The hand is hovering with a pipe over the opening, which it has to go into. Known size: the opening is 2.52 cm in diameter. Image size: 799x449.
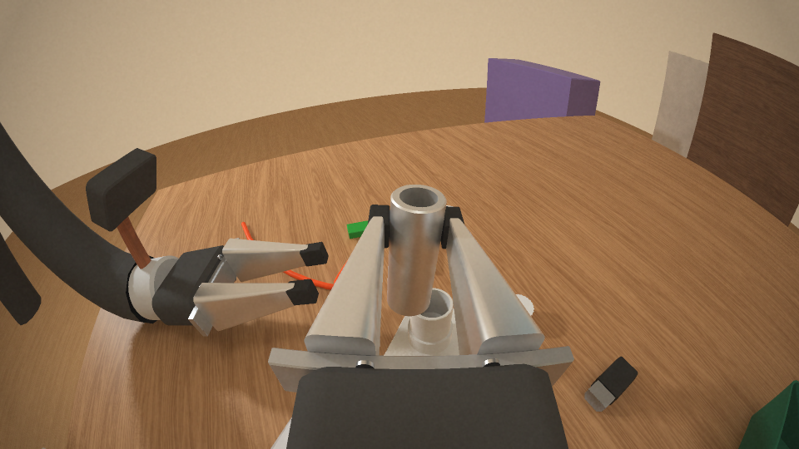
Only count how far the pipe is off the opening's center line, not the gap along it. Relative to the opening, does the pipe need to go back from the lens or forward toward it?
Back from the lens, 20 mm.
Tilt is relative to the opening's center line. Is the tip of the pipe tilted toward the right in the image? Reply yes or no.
no
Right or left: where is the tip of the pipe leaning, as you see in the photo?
left
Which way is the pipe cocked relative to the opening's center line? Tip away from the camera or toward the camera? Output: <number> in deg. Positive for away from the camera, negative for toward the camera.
0
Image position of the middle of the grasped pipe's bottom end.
(408, 299)
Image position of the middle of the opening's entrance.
(431, 303)
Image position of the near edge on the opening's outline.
(431, 317)
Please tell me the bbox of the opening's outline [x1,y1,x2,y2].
[413, 289, 450, 317]
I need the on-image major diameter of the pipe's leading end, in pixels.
43 px
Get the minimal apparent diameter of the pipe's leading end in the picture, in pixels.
32 px
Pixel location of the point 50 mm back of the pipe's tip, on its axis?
(415, 228)
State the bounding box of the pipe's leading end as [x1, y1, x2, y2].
[386, 283, 430, 316]
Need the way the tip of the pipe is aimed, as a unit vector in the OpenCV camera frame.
[-0.05, 0.82, 0.58]
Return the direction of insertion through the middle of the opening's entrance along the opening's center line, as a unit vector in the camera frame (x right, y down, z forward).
[0.03, 0.82, 0.58]
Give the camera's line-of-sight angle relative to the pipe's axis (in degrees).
41°
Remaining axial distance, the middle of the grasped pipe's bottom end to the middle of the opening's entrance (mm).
27 mm
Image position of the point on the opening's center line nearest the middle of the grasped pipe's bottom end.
(433, 274)
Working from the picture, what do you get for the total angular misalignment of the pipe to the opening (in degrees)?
5°
